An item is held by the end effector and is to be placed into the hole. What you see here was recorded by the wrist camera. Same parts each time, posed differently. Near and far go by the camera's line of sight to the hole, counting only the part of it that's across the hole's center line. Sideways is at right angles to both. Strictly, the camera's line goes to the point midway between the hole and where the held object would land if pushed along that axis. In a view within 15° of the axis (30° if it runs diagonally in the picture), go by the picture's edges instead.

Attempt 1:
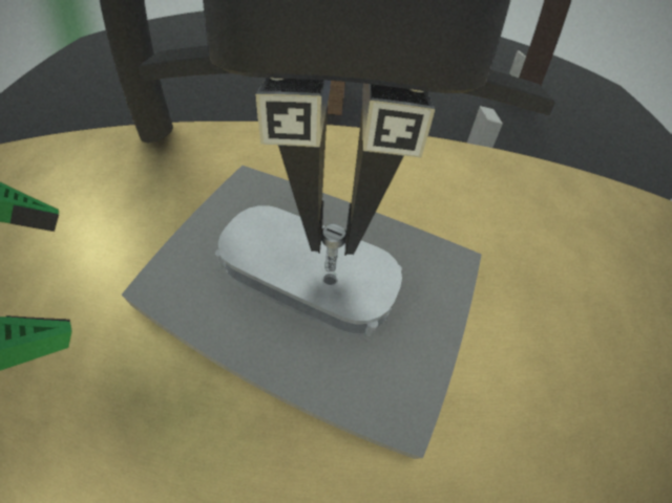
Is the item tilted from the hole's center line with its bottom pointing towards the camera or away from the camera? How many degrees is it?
Towards, 3.0°

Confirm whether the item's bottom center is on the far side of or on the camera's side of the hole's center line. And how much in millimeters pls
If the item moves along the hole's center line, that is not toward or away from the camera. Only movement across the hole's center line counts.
Far side, 4.8 mm

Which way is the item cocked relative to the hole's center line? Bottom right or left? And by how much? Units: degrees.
Left, 1.0°

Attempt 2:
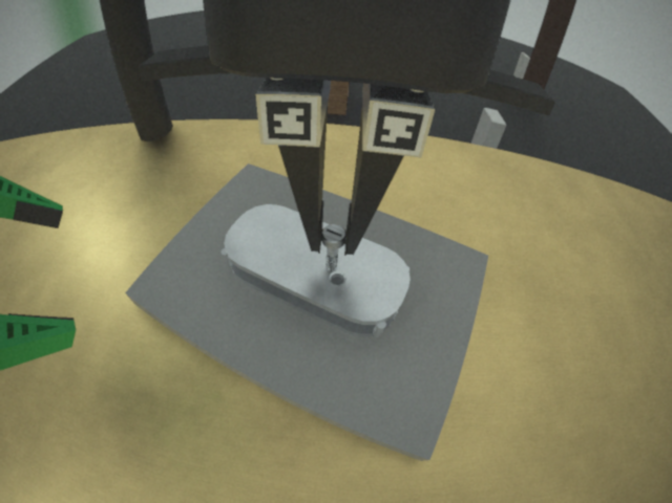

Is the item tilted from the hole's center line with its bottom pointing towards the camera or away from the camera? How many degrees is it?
0.0°

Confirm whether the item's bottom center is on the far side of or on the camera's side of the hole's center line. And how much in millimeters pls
Far side, 6.4 mm

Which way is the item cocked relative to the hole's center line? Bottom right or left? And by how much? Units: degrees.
0.0°

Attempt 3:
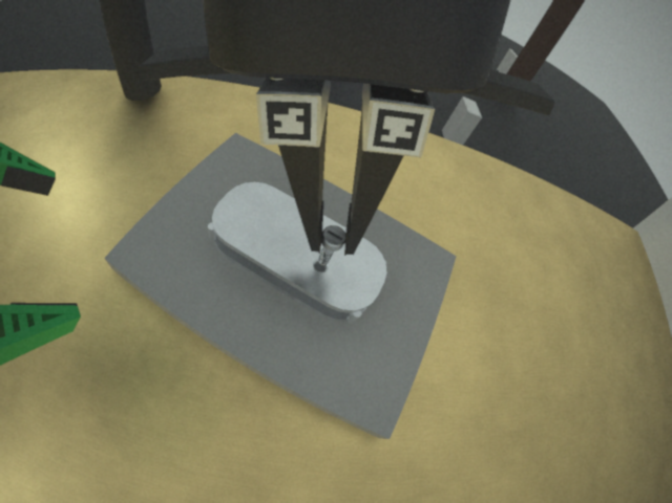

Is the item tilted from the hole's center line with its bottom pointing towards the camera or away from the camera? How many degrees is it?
Away, 4.2°

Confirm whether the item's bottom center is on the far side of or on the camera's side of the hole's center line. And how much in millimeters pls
Far side, 0.3 mm

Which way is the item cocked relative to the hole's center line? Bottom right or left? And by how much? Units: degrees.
Right, 0.3°

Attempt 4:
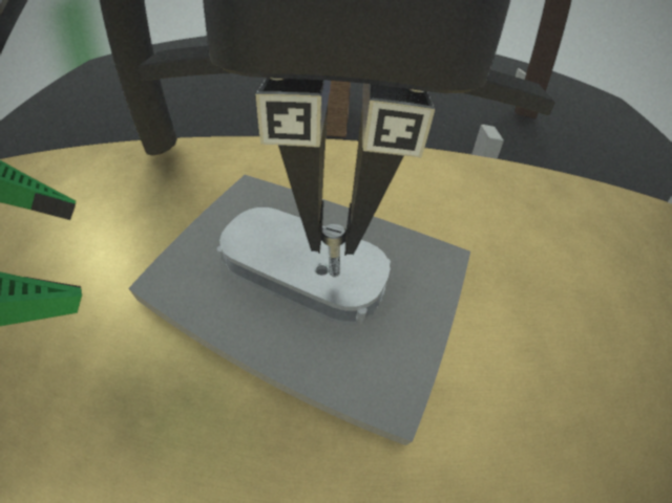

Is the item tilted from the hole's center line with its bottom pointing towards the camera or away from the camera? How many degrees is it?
Towards, 8.3°

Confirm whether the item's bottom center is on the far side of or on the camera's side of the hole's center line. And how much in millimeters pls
Camera's side, 9.9 mm

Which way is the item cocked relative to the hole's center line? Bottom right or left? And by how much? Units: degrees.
Right, 2.8°

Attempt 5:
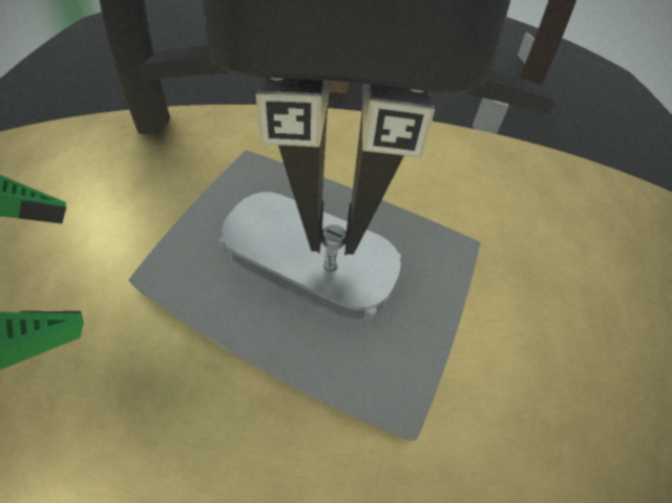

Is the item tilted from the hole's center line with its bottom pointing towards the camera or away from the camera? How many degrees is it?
Towards, 0.9°

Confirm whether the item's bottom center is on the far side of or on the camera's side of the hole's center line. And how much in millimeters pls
Camera's side, 1.6 mm

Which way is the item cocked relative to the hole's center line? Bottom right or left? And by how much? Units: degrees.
Left, 2.0°

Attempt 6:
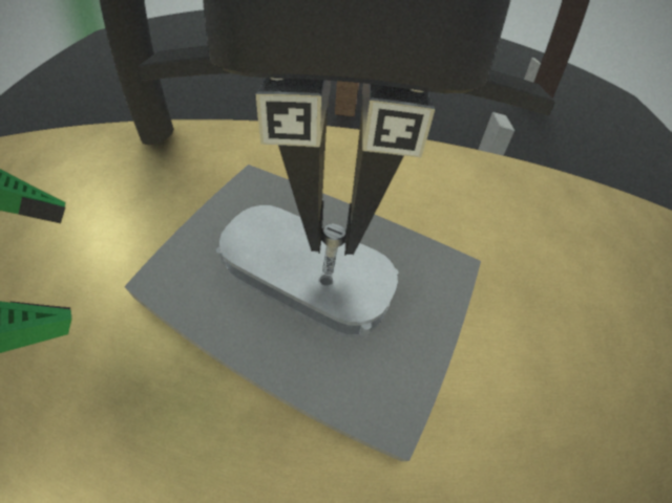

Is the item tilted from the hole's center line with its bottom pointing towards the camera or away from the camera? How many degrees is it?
Towards, 9.3°

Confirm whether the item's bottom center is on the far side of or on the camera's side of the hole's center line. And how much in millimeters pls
Far side, 1.4 mm

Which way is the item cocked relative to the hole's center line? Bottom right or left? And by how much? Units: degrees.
Left, 3.5°

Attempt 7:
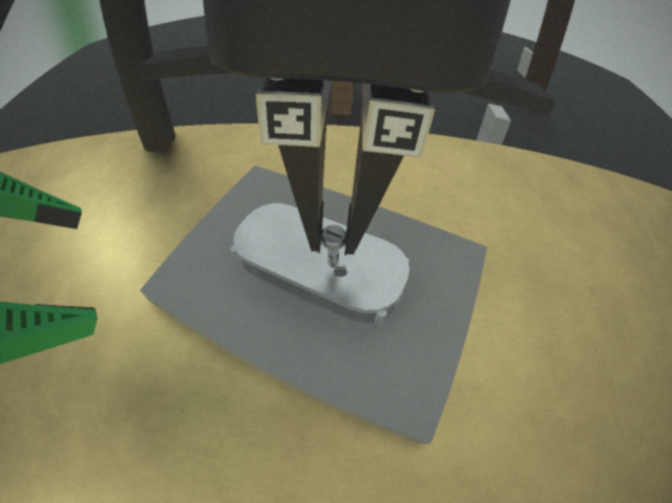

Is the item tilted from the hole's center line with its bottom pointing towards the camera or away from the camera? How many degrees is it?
Away, 6.1°

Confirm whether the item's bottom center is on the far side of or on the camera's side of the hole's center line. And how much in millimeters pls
Camera's side, 0.4 mm

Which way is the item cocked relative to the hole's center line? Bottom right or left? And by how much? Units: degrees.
Left, 0.3°

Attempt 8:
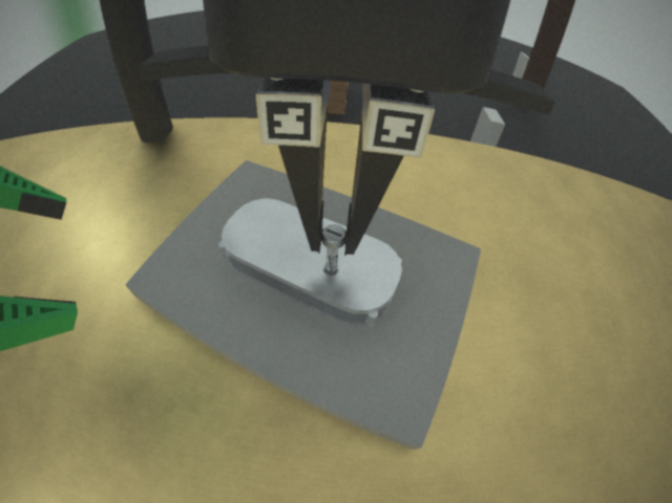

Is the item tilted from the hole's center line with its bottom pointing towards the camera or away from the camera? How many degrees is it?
0.0°

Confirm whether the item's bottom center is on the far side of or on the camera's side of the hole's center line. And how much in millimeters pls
0.0 mm

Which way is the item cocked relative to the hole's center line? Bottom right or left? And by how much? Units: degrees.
0.0°
